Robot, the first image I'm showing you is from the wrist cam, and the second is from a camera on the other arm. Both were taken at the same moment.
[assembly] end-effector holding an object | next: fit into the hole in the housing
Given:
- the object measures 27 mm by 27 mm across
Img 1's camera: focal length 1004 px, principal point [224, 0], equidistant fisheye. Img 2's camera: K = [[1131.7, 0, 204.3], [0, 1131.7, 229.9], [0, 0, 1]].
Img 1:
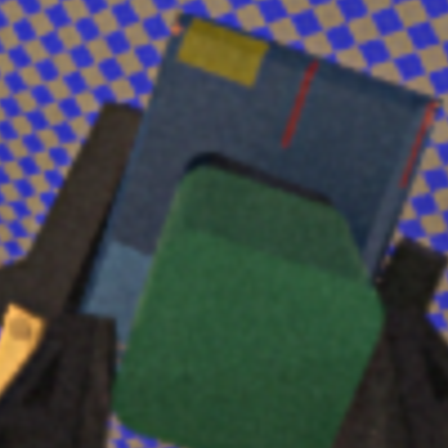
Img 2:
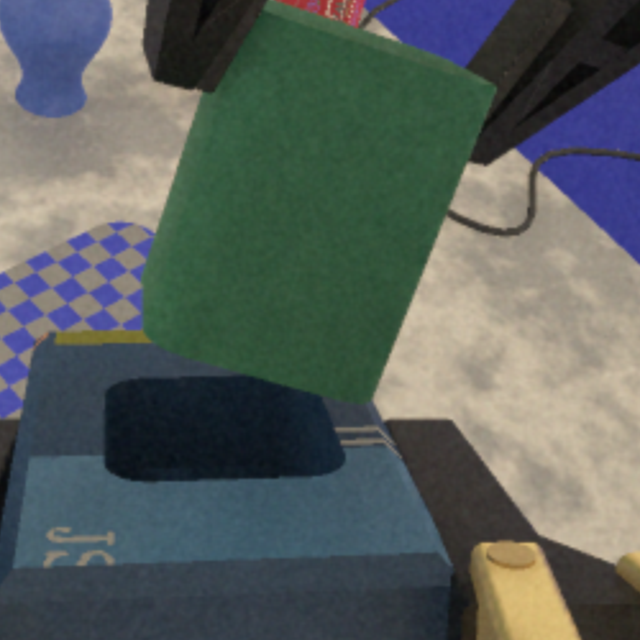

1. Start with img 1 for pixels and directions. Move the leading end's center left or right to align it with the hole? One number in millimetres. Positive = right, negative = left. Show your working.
Leading end at [243, 269], hole at [241, 250]
Gap along the axis ≈ 11.5 mm
Pushed straight in, it lands at [263, 256]
Its miss has a component of 22.1 px right
Scale that way ≈ 5.93 px/mm
Offset = 22.1 / 5.93 = 3.7 mm
Final answer: -3.7
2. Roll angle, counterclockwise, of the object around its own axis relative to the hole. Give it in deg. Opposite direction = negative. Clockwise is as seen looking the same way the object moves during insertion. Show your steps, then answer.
Across its leading end, its midline runs from [158, 241] to [326, 296]
Matched to the hole, that would run from [158, 242] to [327, 295]
So it's rolled about 1° clockwise
Final answer: -1
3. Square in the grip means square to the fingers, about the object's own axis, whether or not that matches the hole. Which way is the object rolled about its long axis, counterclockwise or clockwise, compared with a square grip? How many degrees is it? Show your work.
Across its leading end, its midline runs from [158, 241] to [326, 296]
Square in the fingers, that would run from [154, 270] to [332, 267]
So it's rolled about 20° clockwise
Final answer: Clockwise, 20°
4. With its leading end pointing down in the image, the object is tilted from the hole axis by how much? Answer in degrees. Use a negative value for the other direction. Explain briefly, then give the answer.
Leading end at [243, 269]
30 mm back along its center line: [244, 341]
If it were straight, that would be at [174, 314]
The difference has a component of 25.1 px down in the image
At about 7.75 px/mm, that's 25.1 / 7.75 = 3.2 mm
Its rear end leans asin(3.2 / 30) = 6° that way, so its leading end points up in the image
Final answer: -6
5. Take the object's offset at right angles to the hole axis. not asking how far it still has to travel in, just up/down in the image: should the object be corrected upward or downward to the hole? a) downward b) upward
b
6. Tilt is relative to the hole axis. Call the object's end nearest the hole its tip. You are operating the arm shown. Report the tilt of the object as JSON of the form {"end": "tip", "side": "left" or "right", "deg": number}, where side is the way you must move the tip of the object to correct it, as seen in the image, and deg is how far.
{"end": "tip", "side": "right", "deg": 17}
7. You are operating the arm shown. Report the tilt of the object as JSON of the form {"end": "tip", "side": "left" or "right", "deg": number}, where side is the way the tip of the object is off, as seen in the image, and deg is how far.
{"end": "tip", "side": "left", "deg": 17}
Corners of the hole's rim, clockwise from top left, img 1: [192, 142], [347, 203], [290, 356], [142, 292]
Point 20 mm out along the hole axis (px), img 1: [201, 273]
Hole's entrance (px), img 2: [218, 422]
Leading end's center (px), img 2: [251, 332]
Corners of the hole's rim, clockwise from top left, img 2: [104, 378], [312, 373], [354, 475], [102, 483]
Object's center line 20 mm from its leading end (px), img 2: [308, 175]
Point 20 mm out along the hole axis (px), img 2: [220, 265]
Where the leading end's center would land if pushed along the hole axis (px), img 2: [249, 420]
